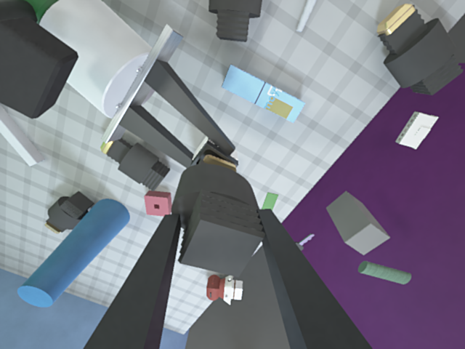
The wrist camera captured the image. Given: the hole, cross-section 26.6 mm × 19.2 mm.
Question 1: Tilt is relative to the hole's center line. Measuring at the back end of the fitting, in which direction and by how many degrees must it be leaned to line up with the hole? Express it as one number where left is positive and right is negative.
+3°
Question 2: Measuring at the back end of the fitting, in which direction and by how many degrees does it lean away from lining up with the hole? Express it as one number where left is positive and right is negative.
-3°
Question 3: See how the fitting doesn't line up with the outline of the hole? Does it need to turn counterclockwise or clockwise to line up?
clockwise
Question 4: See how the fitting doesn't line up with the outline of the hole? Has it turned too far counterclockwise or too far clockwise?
counterclockwise
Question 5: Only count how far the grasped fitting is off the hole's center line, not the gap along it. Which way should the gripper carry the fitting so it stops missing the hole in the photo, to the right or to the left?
It should carry it to the left.
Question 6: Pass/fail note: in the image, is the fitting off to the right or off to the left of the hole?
Off to the right
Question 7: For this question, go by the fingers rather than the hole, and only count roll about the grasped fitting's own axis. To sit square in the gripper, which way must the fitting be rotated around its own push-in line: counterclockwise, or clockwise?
It must be rotated counterclockwise, by 25 degrees.
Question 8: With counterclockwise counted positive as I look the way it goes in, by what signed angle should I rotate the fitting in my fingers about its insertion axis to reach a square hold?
25°
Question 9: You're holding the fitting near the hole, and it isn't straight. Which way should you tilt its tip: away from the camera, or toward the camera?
toward
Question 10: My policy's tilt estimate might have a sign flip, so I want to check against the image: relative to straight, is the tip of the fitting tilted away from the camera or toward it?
The tip is tilted away from the camera.
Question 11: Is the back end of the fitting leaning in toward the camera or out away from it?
toward
